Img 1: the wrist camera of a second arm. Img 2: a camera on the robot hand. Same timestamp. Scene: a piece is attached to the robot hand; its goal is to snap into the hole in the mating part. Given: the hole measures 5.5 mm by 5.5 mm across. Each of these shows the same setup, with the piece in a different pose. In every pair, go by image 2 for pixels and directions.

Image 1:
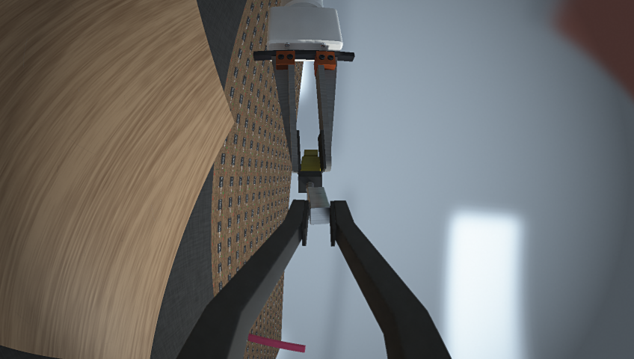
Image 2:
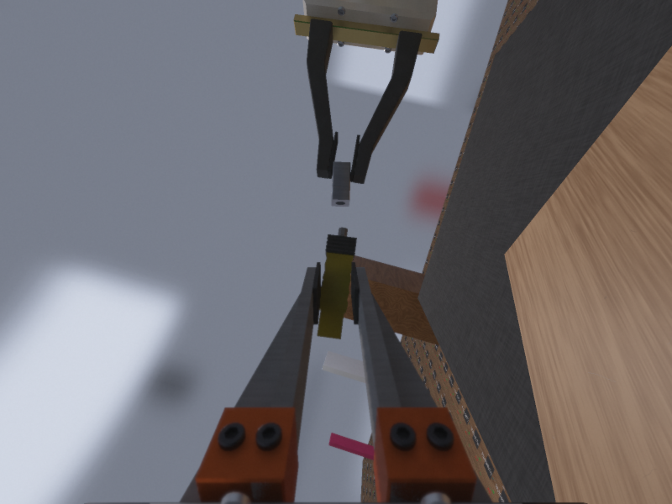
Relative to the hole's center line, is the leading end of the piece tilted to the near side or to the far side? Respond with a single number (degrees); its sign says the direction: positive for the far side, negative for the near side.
5
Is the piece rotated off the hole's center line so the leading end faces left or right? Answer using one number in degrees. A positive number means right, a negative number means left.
5
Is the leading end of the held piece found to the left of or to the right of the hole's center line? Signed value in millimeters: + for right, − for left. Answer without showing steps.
2
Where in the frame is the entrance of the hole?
[340, 203]
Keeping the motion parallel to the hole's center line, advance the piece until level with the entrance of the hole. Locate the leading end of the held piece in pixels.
[344, 205]

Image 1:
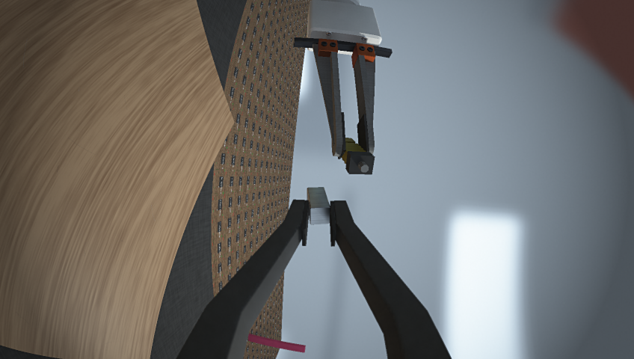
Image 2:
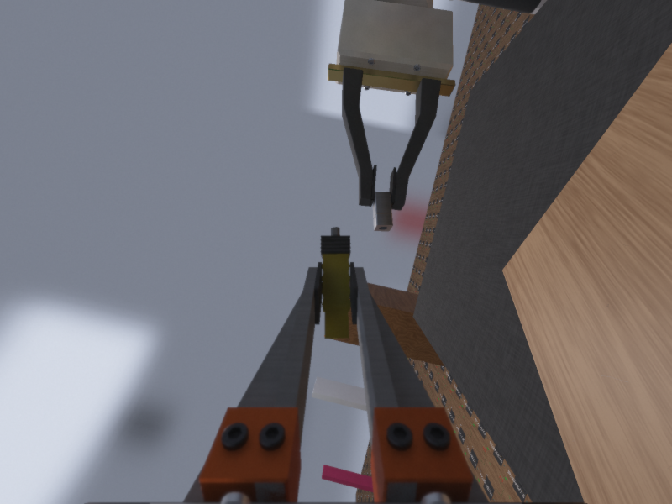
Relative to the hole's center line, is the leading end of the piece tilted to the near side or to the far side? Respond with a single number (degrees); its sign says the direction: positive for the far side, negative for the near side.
0
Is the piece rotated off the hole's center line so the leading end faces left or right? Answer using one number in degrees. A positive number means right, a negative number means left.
0
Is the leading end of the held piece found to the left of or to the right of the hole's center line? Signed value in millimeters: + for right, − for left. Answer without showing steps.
-29
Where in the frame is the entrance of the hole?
[383, 228]
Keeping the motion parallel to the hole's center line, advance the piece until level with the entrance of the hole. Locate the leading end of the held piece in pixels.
[335, 219]
